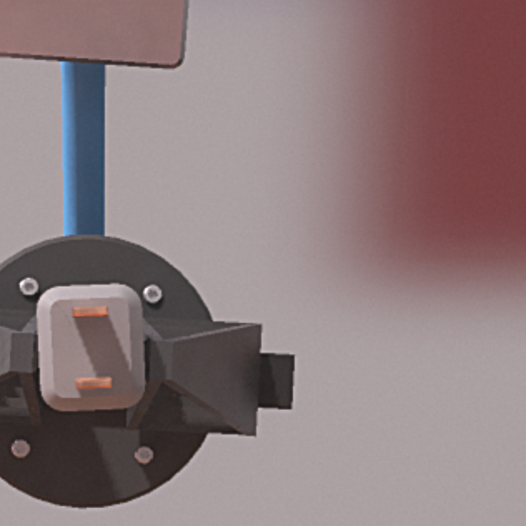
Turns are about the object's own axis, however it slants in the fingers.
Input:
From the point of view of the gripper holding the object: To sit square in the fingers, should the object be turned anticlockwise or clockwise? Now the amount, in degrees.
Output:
anticlockwise, 6°

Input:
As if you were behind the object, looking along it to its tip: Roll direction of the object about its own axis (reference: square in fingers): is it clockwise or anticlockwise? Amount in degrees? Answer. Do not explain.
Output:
clockwise, 6°

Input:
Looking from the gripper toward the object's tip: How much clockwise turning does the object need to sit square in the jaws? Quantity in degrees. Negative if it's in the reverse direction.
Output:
-6
